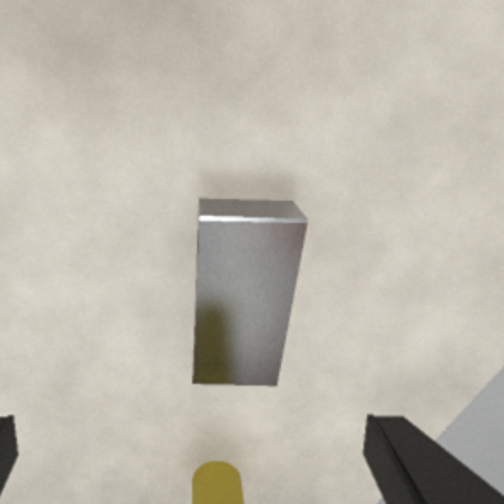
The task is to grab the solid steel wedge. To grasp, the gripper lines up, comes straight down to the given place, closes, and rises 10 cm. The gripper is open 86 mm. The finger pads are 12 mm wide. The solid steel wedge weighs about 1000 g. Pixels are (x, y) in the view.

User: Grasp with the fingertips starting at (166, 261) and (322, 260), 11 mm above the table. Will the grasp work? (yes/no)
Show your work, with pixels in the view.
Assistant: Way in: clear.
The fingers overlap it by 21 mm from their tips.
Width at the pads: 52 mm
Once gripped, the pads press on it head-on.
Weight: about 1000 g
Center of mass: (243, 277), 9 mm horizontally from the middle of where it's gripped
The pads can hold that.
Answer: yes
